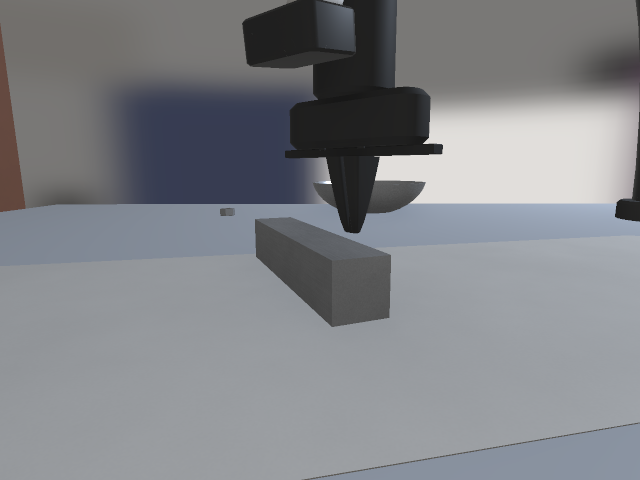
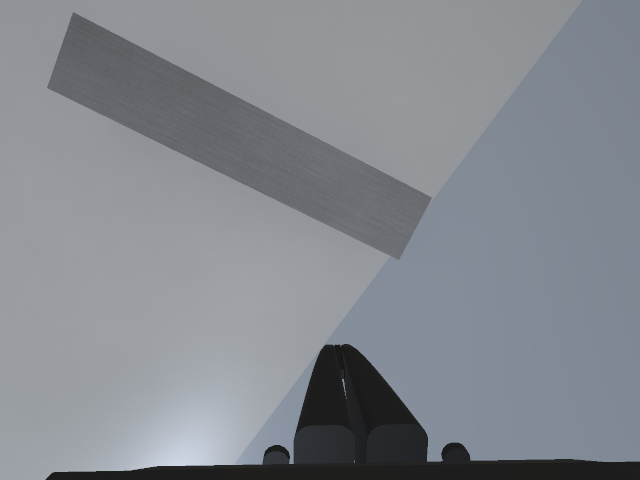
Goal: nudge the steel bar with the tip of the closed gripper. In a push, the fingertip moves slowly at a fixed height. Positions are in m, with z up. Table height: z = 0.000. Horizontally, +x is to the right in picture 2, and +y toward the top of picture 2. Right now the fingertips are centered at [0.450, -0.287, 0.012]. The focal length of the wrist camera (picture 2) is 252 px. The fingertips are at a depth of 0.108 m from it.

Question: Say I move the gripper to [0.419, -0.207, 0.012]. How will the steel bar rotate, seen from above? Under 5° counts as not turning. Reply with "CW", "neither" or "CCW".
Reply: CCW

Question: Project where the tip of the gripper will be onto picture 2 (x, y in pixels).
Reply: [259, 157]
